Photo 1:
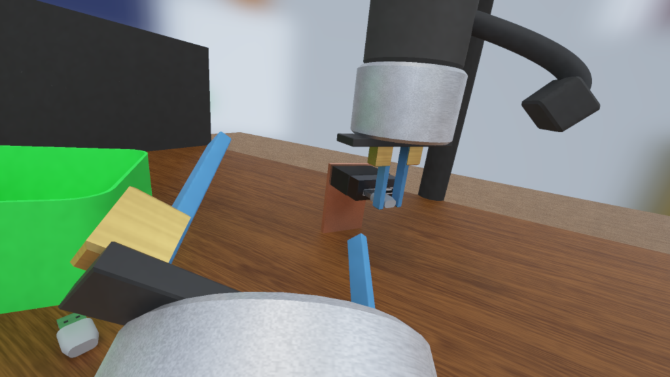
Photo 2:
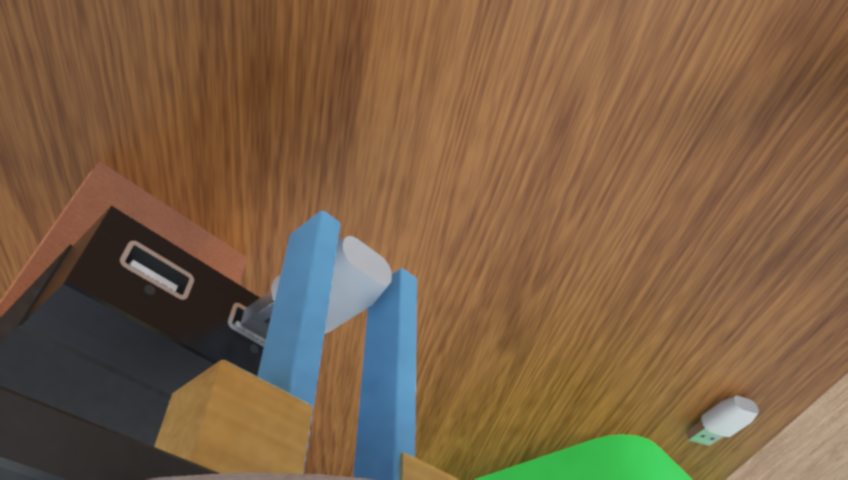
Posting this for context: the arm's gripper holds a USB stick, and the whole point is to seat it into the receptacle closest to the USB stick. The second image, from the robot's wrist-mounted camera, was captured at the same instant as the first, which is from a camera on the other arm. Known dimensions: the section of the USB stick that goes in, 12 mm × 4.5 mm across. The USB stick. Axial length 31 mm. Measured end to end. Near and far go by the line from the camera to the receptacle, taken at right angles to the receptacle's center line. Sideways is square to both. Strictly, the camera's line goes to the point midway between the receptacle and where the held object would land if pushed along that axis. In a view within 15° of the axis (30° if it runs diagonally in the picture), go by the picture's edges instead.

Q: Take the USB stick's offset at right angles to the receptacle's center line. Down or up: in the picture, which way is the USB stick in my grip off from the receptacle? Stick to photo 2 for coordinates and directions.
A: down
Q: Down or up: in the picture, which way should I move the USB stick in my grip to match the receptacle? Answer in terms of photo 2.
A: up
